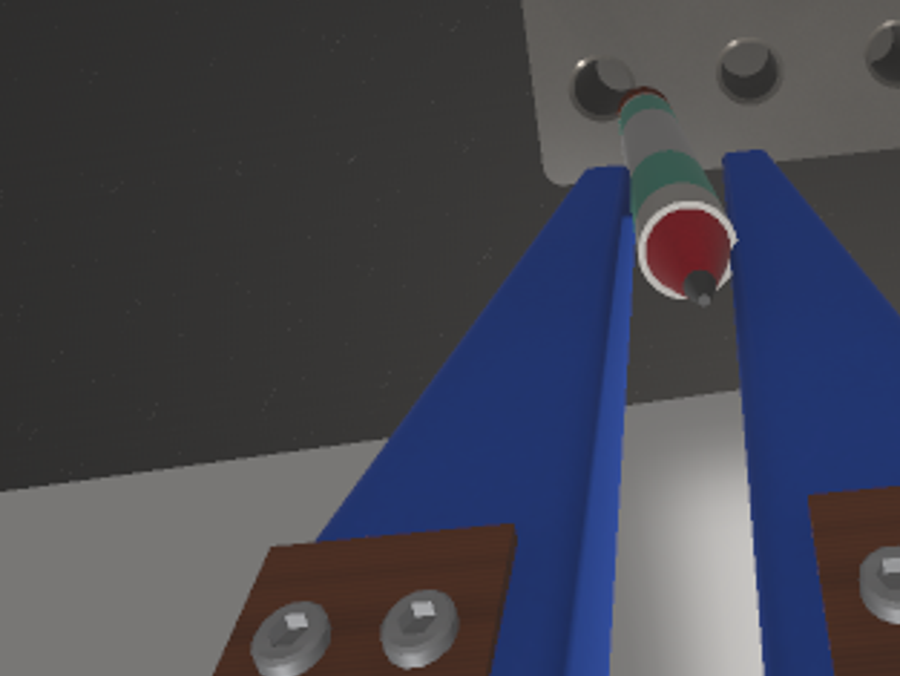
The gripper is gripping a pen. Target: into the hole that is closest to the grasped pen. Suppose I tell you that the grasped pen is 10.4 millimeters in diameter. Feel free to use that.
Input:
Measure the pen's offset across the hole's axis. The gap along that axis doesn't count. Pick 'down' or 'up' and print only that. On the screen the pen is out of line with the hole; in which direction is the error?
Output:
down
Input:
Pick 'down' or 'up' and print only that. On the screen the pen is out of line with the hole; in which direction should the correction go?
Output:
up
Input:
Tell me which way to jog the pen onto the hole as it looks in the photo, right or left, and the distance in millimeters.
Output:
Left, 8.3 millimeters
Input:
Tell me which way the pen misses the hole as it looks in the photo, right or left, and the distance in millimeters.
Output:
Right, 8.3 millimeters
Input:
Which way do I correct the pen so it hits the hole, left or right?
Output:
left
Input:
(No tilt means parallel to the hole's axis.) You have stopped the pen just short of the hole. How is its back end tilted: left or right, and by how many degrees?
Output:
Right, 7°
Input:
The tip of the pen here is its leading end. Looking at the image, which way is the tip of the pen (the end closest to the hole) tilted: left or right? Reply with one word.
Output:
left
